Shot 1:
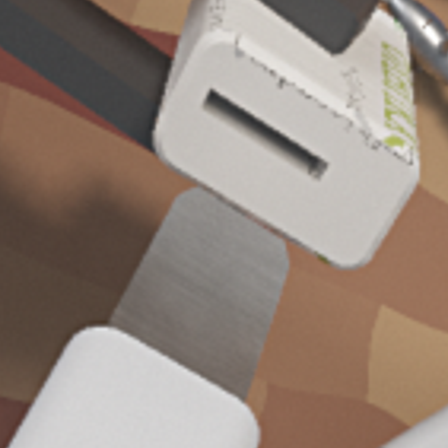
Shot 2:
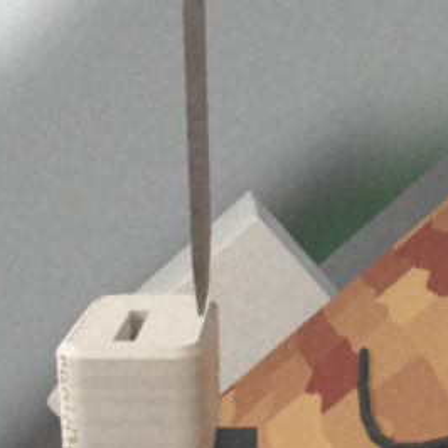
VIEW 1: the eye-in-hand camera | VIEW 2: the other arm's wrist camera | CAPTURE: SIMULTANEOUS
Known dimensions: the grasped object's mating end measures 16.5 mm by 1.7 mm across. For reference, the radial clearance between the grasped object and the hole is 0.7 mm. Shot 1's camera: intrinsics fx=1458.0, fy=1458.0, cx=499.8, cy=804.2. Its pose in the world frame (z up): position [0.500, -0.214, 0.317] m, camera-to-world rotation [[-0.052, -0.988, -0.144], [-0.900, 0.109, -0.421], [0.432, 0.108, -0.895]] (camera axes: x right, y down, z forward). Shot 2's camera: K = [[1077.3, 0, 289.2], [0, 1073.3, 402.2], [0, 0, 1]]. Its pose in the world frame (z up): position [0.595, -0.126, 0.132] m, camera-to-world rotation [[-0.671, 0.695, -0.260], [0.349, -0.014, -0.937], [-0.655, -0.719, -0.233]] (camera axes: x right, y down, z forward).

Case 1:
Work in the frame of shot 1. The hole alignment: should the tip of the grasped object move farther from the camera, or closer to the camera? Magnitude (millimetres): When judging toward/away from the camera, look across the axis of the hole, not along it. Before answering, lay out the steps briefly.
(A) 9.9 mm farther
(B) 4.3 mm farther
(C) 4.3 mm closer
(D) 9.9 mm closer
Shot 1: tip at (240,216), hole at (265,136)
Shot 2: tip at (203,300), hole at (132,325)
Let g be the gap along the axis, d the offset away from shot 1's camera, and s the offset to the right in shot 1
s ≈ -2.0 mm
In shot 1 it looks 10.5 mm out along the axis: 0.33 g + 0.95 d + 0.01 s = 10.5
In shot 2 it looks 3.2 mm out along the axis: 0.97 g + 0.05 d + 0.24 s = 3.2
Solving: g = 3.3 mm, d = 9.9 mm
Answer: D
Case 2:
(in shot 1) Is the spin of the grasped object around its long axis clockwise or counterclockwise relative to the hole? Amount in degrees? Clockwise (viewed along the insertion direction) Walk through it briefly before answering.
Across its tip, its midline runs from (196,188) to (283,243)
Matched to the hole, that would run from (196,188) to (282,243)
So it's rolled about 1° counterclockwise
Answer: Counterclockwise, 1°
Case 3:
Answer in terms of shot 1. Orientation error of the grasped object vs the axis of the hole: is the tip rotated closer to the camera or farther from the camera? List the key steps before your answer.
Tip at (240,216)
50 mm back along its center line: (174,369)
If it were straight, that would be at (216,391)
The difference has a component of 13.4 px closer to the camera
At about 8.23 px/mm, that's 13.4 / 8.23 = 1.6 mm
Its tail end leans asin(1.6 / 50) = 2° that way, so its tip points farther from the camera
Answer: Farther
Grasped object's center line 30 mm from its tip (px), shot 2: (196,84)
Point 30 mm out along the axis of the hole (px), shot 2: (121,108)
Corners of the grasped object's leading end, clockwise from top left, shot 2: (203,286), (209,286), (204,316), (197,316)
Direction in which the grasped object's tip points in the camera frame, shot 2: [0.00, 0.91, 0.41]
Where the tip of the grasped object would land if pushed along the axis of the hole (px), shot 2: (204,322)
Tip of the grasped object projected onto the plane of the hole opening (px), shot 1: (241,207)
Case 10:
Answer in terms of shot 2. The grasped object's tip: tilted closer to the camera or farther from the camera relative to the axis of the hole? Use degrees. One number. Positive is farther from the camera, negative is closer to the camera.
6
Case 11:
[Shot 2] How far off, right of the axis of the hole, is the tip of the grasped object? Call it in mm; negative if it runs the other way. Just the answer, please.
10.3
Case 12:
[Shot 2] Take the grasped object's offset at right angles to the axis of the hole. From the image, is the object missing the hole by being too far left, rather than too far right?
No
